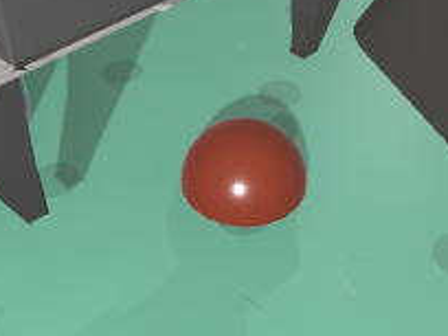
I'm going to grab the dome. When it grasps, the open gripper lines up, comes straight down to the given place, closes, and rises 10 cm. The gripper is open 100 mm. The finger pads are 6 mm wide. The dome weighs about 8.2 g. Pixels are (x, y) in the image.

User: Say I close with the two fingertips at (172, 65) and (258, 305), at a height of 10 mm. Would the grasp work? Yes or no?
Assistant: No
